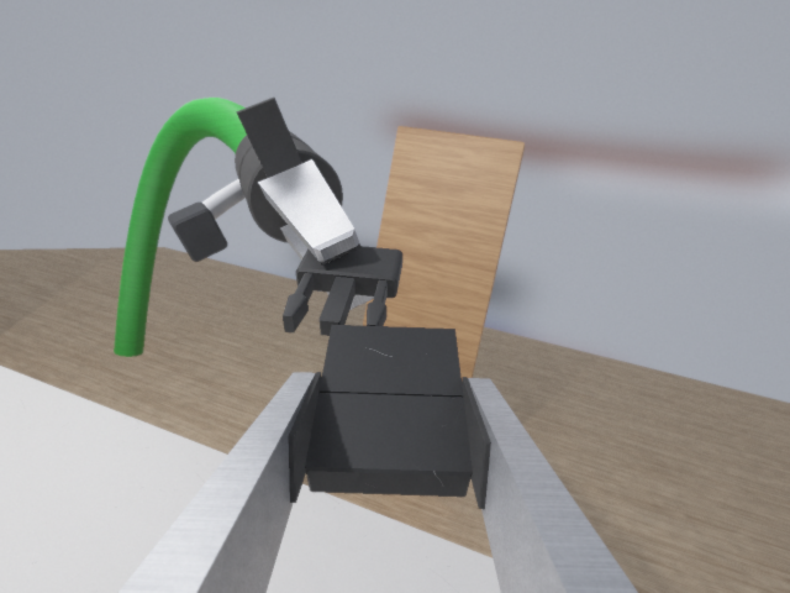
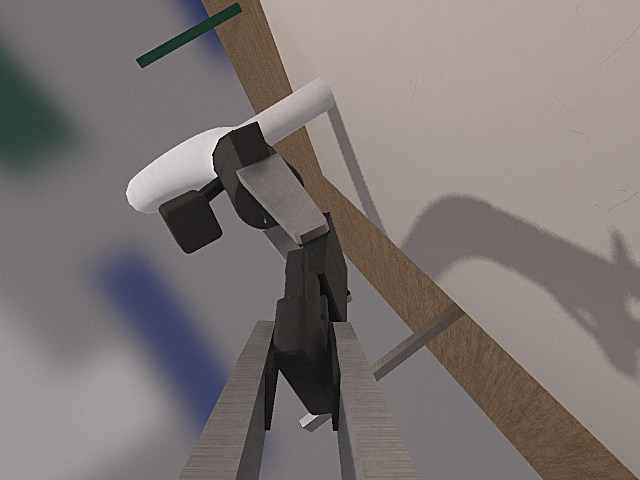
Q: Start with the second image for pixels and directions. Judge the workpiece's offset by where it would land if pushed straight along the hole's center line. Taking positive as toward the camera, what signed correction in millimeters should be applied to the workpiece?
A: -21 mm

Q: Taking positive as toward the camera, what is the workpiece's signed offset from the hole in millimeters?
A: +21 mm

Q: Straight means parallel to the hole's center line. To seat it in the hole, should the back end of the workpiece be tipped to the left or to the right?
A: left

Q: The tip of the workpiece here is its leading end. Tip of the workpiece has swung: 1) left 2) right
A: 1

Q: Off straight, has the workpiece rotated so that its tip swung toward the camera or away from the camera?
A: Toward the camera

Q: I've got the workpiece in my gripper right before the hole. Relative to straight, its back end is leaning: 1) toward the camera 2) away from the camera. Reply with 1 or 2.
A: 2

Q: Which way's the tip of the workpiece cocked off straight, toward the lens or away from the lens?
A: Toward

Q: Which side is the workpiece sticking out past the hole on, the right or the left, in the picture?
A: left

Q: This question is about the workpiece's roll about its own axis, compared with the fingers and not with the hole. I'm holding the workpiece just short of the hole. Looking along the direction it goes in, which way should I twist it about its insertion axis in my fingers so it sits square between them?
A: Clockwise

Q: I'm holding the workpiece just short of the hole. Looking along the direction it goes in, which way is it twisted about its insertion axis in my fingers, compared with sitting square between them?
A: Counterclockwise

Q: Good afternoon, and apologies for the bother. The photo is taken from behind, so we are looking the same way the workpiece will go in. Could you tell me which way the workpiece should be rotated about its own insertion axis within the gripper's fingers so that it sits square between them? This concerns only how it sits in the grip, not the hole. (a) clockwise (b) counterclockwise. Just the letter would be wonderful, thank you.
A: a
